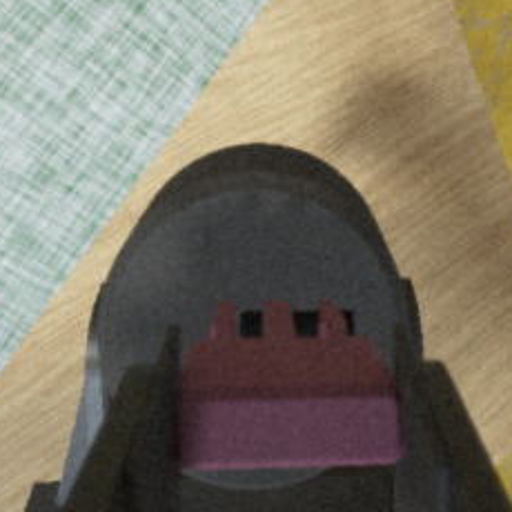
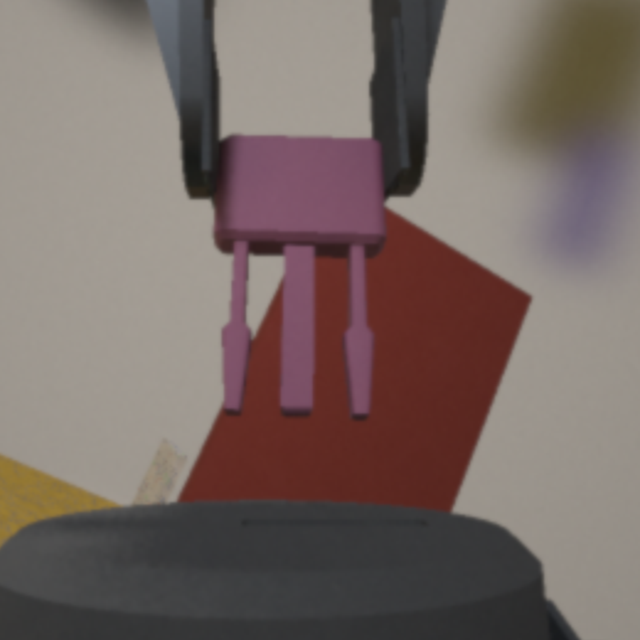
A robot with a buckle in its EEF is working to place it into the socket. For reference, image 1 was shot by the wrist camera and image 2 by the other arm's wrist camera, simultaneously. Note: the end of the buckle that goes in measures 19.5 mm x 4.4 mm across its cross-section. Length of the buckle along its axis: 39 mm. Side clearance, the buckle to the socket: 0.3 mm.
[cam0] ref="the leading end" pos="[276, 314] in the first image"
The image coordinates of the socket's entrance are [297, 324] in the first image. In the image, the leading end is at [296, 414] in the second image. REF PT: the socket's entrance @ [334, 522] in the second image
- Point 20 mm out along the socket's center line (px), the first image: [302, 393]
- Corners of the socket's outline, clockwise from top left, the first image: [239, 311], [355, 309], [355, 338], [239, 340]
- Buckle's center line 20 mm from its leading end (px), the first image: [281, 361]
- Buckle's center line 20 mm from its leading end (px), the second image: [298, 264]
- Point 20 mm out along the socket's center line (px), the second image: [329, 337]
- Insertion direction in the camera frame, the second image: [0.00, 0.96, -0.29]
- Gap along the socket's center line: 11 mm
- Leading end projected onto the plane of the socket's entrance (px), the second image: [297, 514]
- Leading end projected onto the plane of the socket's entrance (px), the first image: [276, 283]
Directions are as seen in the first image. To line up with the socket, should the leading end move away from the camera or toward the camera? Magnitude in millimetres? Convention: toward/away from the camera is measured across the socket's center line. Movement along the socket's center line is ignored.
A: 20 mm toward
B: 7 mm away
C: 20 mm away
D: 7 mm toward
B
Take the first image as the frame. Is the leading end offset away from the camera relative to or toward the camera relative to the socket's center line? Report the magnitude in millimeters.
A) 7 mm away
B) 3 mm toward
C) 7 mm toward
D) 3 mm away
C
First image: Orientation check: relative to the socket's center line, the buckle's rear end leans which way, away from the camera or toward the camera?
Toward
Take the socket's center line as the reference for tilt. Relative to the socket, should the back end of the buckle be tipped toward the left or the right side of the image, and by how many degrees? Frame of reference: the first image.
Toward the left side, 2 degrees
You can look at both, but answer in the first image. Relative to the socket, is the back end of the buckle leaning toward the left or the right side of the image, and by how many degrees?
Toward the right side, 2 degrees
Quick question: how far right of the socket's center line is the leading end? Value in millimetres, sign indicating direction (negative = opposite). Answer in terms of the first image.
-3
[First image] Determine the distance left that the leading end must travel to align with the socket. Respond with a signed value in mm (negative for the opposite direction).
-3
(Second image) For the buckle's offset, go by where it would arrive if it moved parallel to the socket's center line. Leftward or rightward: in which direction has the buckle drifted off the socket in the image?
Leftward
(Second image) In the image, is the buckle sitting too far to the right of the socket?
No
